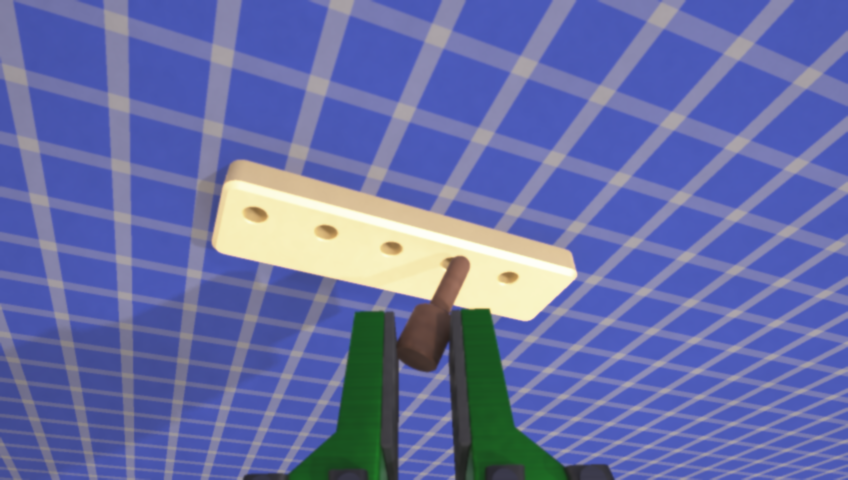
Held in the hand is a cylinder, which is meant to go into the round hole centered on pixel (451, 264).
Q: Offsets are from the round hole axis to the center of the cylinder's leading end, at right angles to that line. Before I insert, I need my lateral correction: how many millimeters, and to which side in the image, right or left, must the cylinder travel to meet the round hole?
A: 3.3 mm, left
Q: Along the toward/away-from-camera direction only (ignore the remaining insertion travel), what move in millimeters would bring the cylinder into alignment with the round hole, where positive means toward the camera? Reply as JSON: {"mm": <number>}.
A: {"mm": -5.8}
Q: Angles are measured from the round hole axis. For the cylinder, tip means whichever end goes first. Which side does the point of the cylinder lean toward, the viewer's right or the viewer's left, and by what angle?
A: The viewer's right, 25.0°
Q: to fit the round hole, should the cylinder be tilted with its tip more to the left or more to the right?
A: left
